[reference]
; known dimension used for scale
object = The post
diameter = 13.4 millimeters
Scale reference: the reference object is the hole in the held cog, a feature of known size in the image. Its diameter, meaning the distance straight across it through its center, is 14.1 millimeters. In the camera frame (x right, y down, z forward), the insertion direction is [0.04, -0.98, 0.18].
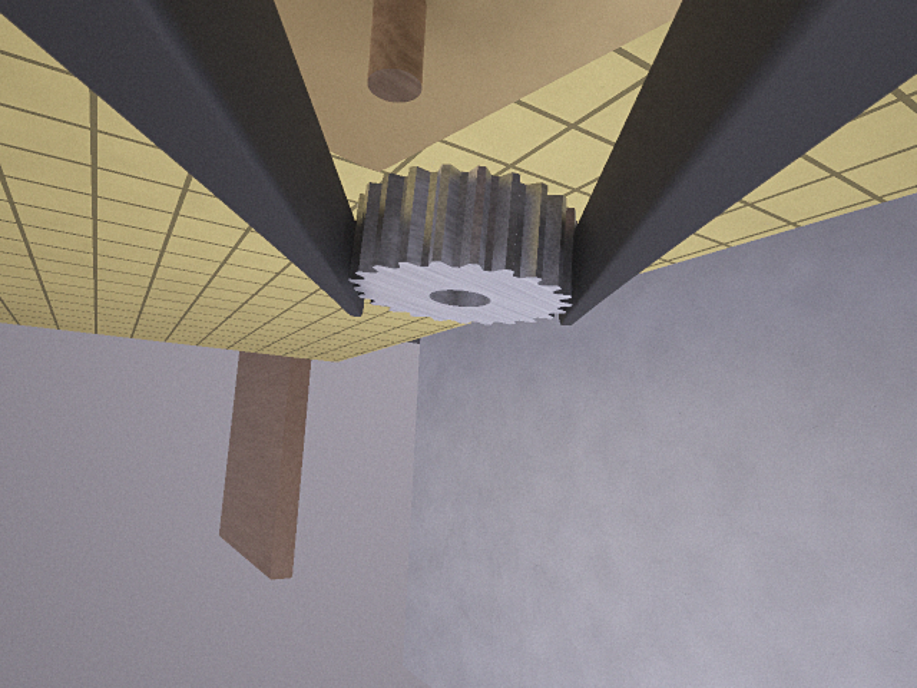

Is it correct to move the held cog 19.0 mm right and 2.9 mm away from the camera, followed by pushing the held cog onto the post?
Not yet. That move goes the wrong way. Tilt the held cog's rear end 3° right, pivoting on its leading end. Shift the held cog 19.0 mm left and 2.9 mm away from the camera. Then slide it straight on.
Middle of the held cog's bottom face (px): (467, 218)
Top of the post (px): (394, 86)
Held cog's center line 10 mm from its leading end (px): (463, 259)
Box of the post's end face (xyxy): [367, 68, 421, 102]
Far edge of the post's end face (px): (395, 102)
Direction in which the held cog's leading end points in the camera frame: [0.09, -0.98, 0.18]
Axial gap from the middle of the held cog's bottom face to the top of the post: 34.2 mm
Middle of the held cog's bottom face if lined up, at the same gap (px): (385, 217)
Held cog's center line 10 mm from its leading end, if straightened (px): (465, 259)
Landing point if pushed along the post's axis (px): (472, 85)
